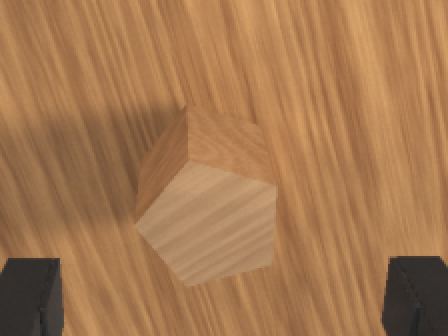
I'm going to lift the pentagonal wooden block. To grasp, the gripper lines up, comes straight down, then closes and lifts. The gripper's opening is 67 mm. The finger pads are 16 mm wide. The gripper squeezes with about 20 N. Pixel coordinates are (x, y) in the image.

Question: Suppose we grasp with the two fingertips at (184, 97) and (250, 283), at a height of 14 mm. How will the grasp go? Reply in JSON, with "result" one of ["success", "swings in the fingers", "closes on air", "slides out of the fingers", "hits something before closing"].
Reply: {"result": "success"}
